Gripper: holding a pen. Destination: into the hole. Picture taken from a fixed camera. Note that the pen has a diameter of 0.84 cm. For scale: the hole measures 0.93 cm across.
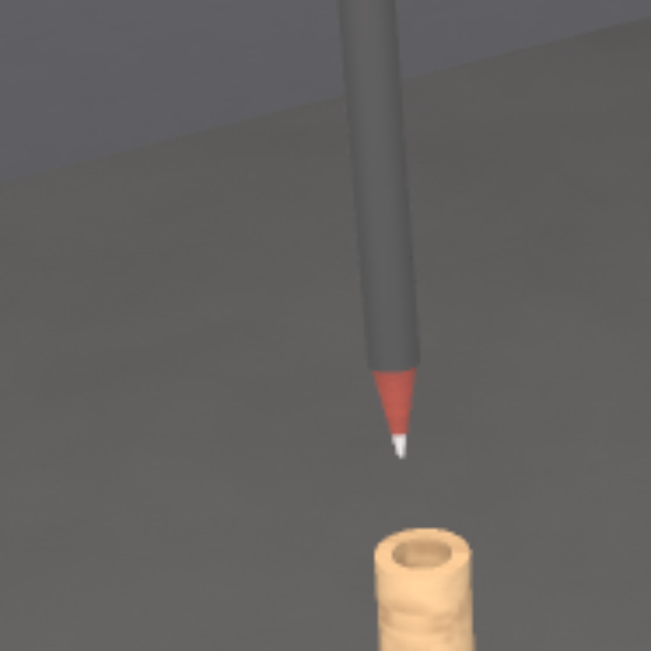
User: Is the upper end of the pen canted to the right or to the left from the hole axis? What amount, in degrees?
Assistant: 1 degree left

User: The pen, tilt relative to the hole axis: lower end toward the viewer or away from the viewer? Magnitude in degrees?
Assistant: 2 degrees toward

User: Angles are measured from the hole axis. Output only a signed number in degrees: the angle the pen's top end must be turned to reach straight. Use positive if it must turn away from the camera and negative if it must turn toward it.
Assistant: -2

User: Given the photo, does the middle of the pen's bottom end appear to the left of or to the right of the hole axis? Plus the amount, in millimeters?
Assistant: 2.5 mm left

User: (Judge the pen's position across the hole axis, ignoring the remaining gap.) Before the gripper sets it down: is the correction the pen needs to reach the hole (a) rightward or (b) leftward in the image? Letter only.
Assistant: a

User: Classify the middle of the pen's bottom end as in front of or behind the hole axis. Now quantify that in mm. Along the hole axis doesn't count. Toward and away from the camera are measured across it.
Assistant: 13.3 mm behind
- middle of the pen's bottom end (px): (400, 455)
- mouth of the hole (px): (422, 553)
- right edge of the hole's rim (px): (452, 551)
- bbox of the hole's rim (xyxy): [392, 537, 452, 569]
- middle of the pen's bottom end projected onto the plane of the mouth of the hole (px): (403, 510)
